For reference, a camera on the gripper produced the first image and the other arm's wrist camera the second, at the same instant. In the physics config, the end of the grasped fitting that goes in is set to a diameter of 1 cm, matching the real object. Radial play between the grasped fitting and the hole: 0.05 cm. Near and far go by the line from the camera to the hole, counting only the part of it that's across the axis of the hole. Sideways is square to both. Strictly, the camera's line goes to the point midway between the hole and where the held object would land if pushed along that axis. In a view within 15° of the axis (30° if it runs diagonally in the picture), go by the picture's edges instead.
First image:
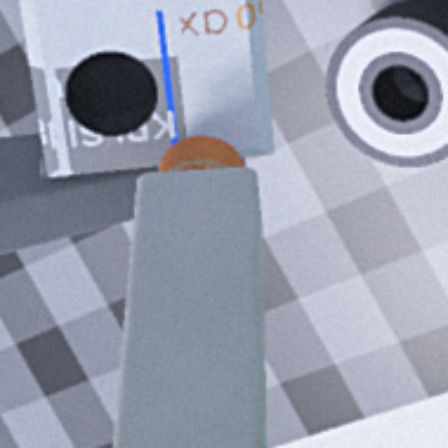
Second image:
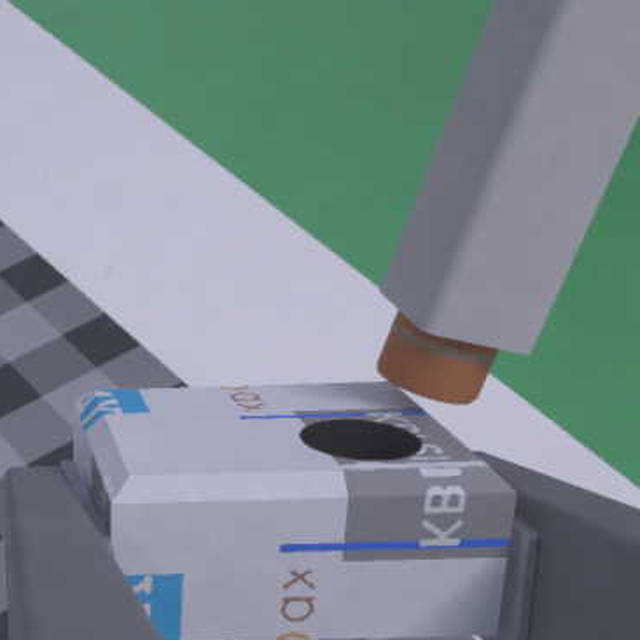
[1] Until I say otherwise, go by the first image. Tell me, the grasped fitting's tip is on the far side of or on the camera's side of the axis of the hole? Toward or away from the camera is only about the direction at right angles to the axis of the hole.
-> far side
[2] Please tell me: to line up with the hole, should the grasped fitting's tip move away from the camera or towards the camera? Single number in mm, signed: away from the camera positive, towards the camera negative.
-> -8
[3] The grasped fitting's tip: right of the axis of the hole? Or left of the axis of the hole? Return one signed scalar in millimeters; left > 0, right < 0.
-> -11
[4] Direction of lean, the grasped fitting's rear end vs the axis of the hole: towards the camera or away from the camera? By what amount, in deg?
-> away, 15°
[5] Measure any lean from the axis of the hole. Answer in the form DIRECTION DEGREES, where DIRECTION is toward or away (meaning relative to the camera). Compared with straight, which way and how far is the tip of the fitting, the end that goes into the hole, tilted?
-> toward 15
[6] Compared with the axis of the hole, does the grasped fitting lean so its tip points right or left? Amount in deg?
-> right, 2°
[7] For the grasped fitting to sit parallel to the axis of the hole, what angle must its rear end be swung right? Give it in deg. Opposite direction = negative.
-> 2
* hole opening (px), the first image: (111, 94)
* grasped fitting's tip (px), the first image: (202, 166)
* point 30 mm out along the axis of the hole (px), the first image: (98, 216)
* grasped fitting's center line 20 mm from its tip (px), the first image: (198, 291)
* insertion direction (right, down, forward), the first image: [0.00, -0.39, 0.92]
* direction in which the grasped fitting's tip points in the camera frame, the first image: [0.04, -0.61, 0.79]
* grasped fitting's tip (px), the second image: (424, 383)
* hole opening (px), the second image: (360, 439)
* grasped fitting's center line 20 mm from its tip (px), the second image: (506, 192)
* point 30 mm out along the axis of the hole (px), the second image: (391, 112)
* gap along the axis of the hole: 2 mm
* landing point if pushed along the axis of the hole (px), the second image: (422, 402)
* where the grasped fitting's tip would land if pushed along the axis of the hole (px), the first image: (201, 159)
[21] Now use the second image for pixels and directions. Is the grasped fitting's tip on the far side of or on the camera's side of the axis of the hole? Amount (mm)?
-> far side, 12 mm
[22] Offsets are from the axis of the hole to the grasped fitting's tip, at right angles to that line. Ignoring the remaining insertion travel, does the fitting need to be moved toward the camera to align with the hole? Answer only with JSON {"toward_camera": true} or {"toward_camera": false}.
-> {"toward_camera": true}
